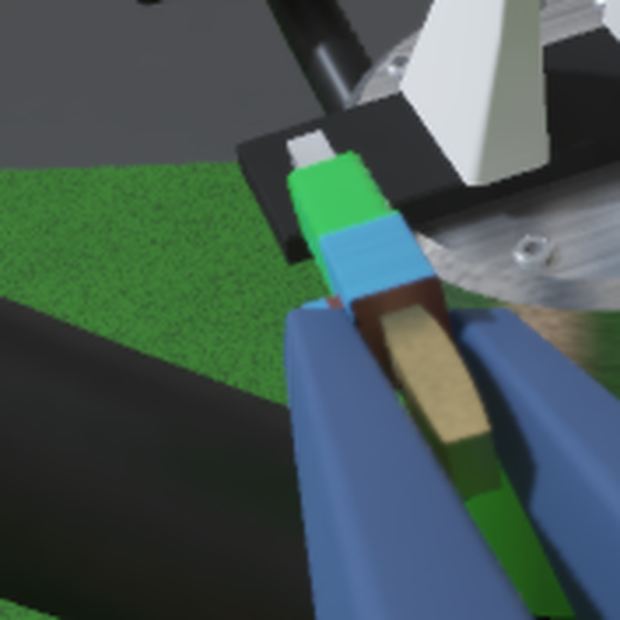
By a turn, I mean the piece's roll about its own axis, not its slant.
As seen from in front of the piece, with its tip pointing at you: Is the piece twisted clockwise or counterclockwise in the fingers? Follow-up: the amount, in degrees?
19.3° clockwise
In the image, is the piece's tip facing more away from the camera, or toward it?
Away
